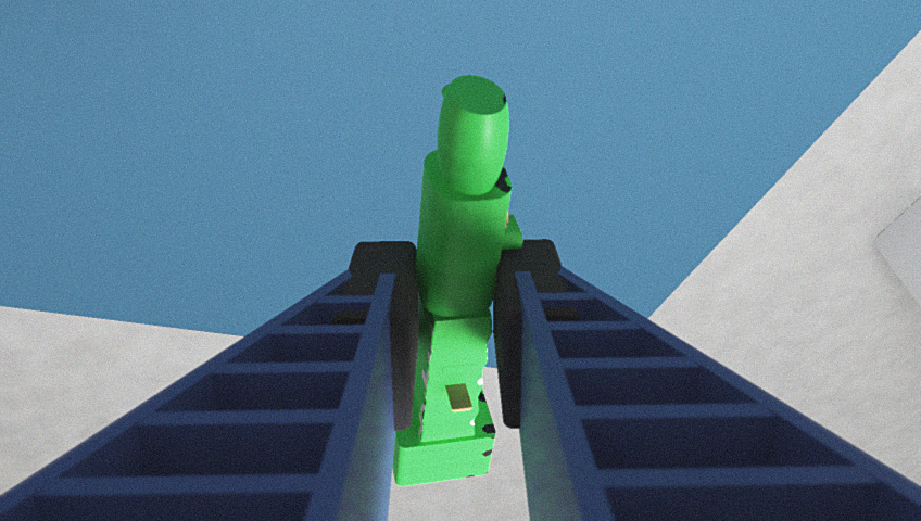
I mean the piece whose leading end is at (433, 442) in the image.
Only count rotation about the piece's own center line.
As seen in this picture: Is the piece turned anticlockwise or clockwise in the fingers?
anticlockwise

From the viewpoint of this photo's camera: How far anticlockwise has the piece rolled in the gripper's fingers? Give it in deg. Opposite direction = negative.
12

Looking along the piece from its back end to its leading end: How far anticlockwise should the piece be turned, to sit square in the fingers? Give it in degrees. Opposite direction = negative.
-12
